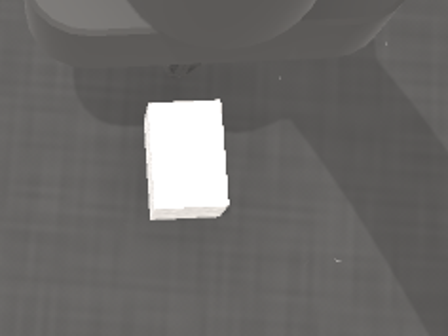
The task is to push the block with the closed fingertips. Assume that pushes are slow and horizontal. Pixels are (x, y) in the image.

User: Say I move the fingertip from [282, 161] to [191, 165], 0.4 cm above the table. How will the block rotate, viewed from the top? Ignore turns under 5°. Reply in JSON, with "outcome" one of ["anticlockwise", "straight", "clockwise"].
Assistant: {"outcome": "straight"}
